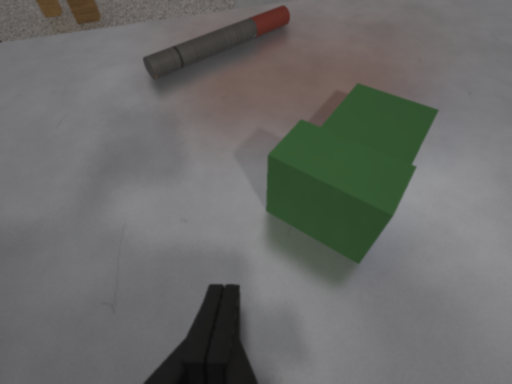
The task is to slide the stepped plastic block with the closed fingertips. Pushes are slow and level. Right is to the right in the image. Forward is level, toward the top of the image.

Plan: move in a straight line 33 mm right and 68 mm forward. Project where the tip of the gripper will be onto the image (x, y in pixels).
(296, 171)

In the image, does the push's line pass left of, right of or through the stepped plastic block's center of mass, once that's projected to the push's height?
Left of it

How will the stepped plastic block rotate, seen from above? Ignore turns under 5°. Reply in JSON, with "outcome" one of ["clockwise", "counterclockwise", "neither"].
{"outcome": "clockwise"}
